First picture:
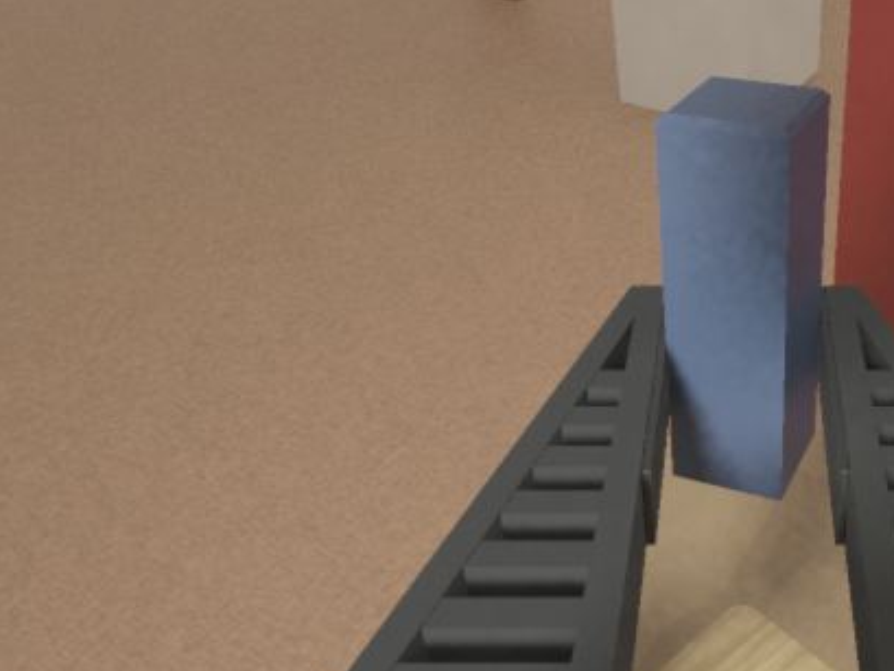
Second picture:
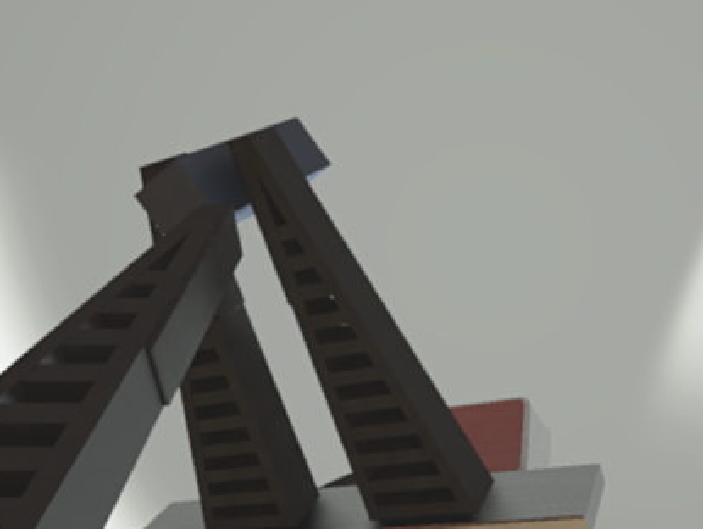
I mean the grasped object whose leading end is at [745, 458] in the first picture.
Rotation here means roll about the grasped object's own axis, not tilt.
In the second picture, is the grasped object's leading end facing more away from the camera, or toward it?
Toward
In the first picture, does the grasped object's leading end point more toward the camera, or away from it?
Away
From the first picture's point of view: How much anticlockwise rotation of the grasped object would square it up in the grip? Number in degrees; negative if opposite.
20
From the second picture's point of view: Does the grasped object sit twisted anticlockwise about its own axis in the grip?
Yes
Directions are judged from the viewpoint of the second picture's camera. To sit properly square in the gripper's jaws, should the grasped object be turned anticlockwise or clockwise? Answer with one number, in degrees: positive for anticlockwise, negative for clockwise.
-20
